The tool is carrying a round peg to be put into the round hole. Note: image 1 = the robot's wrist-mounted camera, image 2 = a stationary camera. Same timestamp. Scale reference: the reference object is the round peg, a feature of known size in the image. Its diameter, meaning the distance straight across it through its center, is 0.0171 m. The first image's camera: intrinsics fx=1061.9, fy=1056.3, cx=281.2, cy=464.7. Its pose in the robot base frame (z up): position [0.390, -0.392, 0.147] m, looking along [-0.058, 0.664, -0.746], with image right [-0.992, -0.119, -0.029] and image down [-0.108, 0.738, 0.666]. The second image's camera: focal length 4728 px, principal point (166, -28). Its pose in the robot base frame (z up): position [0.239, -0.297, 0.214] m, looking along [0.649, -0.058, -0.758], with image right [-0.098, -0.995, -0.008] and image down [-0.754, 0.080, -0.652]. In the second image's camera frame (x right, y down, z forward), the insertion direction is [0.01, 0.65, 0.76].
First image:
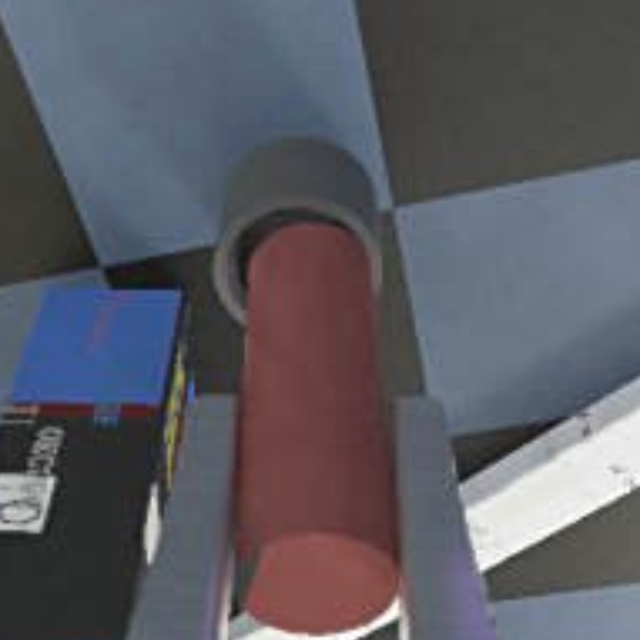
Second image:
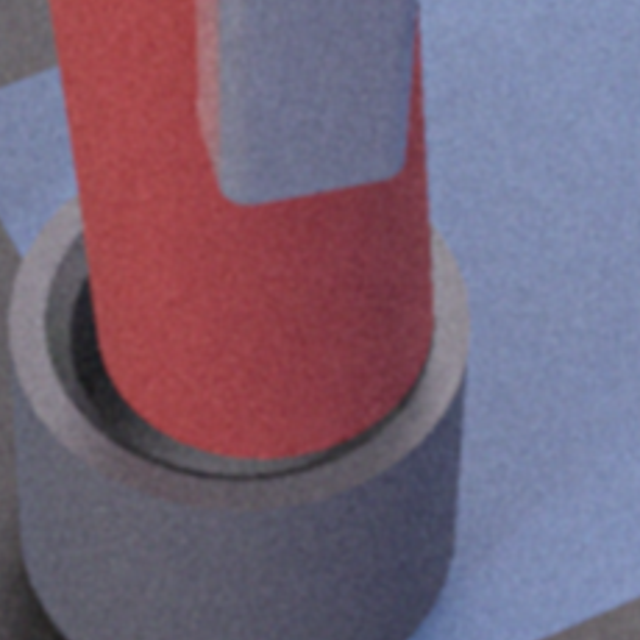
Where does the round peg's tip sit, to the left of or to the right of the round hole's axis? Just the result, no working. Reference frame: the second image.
Right
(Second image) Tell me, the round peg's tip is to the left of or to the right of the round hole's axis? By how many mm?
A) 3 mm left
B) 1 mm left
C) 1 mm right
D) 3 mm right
C
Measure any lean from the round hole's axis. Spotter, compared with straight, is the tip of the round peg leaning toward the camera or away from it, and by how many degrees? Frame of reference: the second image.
Away from the camera, 2°
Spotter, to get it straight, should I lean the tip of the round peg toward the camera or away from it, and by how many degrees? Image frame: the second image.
Toward the camera, 2°
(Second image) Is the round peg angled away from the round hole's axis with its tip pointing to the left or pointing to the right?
Right
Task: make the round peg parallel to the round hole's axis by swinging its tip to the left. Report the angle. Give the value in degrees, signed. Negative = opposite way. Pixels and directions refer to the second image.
4
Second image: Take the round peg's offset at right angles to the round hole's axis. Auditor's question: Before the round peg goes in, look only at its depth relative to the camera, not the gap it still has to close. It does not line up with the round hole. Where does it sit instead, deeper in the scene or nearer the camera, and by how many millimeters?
Nearer the camera, 2 mm
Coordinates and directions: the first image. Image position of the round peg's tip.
(310, 275)
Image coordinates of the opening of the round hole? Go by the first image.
(297, 272)
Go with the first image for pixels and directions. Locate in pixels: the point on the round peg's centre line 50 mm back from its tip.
(316, 557)
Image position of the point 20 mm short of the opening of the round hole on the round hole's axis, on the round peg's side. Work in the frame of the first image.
(294, 356)
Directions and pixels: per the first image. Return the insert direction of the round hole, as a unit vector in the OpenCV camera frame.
[0.03, -0.67, 0.75]
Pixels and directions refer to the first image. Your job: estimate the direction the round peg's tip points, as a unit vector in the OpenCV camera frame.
[0.01, -0.72, 0.70]
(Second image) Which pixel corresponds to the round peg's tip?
(266, 316)
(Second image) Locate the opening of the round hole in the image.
(239, 319)
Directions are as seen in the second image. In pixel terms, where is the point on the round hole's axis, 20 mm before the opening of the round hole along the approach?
(241, 71)
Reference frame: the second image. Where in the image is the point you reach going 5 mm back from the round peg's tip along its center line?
(260, 259)
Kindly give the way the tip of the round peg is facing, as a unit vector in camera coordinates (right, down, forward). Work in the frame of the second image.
[0.07, 0.62, 0.78]
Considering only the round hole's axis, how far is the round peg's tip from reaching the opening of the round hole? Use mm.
2 mm
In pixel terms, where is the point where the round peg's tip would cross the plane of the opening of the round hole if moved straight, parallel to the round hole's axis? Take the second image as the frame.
(265, 343)
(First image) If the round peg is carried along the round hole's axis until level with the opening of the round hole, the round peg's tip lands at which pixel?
(310, 267)
